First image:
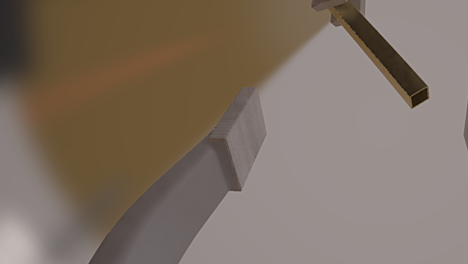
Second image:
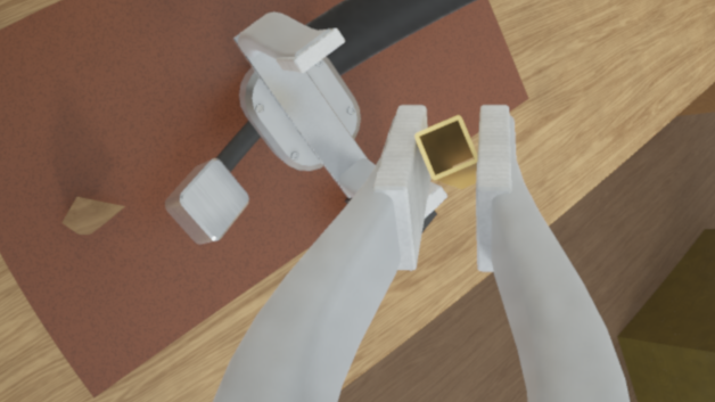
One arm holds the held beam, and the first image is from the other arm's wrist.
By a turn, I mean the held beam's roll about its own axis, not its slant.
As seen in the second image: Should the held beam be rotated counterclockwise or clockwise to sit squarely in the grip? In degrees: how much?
clockwise, 23 degrees
